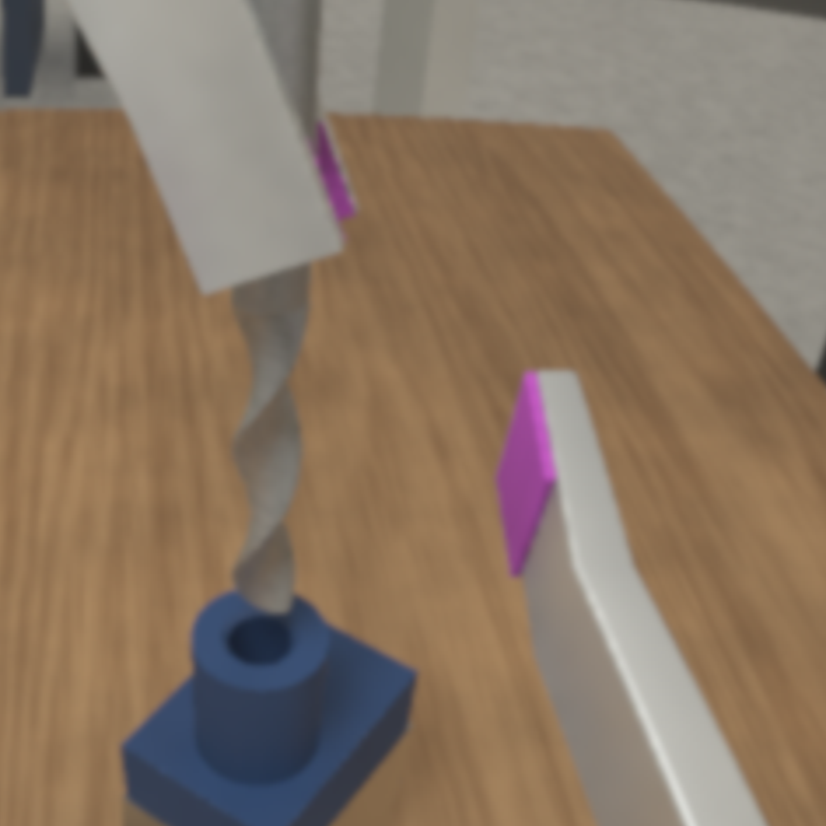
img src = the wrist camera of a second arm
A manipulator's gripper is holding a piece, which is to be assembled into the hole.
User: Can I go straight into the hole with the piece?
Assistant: Yes. It's lined up and straight, so push it straight in.
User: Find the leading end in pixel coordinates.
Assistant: (262, 596)
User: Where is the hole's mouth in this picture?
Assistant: (260, 636)
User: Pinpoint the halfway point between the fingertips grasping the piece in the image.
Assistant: (285, 248)
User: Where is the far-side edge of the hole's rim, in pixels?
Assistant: (260, 612)
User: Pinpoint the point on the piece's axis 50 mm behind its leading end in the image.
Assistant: (267, 393)
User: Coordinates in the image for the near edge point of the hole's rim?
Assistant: (259, 661)
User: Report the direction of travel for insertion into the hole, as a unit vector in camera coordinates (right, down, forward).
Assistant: [0.00, 0.75, 0.67]
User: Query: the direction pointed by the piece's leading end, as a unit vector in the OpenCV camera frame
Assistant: [0.00, 0.75, 0.67]
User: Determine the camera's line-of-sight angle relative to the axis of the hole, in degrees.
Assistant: 41°
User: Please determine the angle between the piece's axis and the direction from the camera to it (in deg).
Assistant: 43°
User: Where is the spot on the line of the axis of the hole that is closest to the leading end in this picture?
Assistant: (261, 596)
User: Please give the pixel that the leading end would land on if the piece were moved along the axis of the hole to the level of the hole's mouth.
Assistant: (261, 636)
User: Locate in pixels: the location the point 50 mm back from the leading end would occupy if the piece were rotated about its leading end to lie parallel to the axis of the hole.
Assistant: (267, 393)
